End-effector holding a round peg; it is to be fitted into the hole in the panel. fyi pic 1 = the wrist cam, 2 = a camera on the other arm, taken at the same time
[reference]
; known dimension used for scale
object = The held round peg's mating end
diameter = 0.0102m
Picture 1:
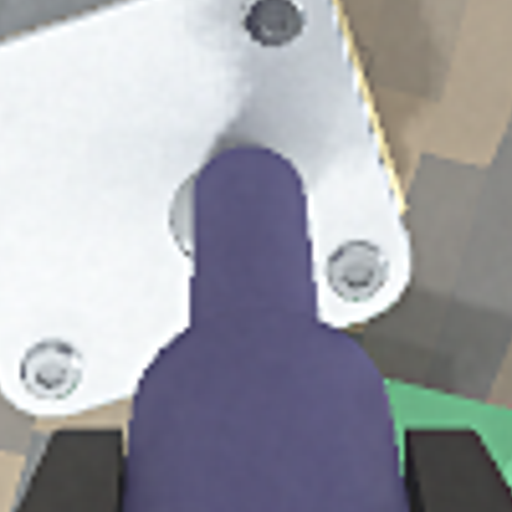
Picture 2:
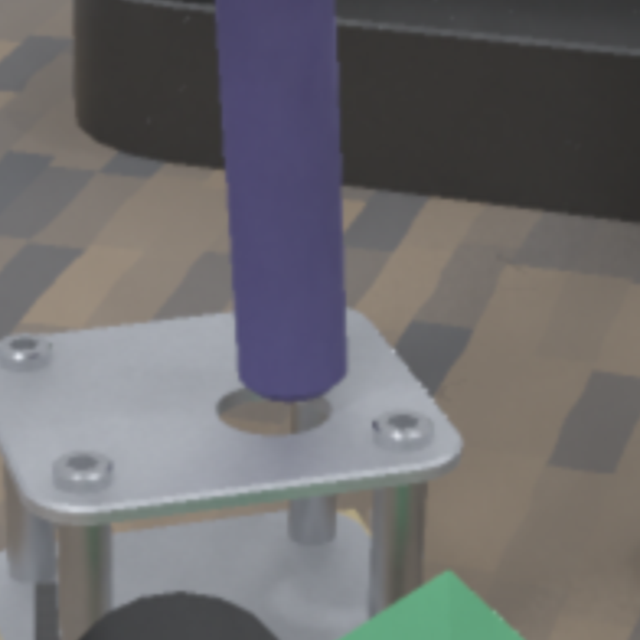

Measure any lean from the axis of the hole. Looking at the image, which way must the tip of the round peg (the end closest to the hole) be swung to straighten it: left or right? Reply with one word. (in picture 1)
left
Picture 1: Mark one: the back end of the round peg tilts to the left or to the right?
left
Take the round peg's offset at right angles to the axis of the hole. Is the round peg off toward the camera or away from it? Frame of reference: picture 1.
toward
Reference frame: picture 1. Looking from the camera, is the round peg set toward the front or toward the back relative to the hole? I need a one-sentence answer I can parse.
It is set toward the front.
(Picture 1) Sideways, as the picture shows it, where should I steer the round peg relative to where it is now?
Further left
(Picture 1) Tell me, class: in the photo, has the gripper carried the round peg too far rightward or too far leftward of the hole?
It has carried it too far rightward.
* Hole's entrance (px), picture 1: [228, 216]
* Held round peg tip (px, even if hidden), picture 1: [248, 193]
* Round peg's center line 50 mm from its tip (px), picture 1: [261, 452]
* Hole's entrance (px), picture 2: [273, 409]
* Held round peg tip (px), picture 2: [293, 384]
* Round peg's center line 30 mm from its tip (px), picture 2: [278, 73]
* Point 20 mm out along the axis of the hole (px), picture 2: [277, 206]
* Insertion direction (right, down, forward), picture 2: [0.04, 0.85, 0.53]
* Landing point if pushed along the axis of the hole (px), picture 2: [293, 397]
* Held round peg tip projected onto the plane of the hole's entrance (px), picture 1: [247, 188]
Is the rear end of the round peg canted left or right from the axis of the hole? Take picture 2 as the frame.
Left
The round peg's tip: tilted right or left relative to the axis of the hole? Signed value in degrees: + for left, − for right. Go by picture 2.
-4
